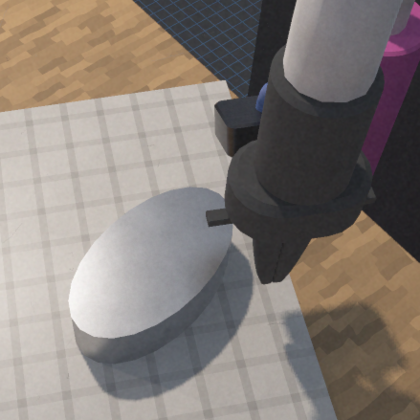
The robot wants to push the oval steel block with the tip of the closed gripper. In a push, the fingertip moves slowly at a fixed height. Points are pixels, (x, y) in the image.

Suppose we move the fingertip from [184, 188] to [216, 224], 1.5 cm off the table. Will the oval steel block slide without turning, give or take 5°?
No.
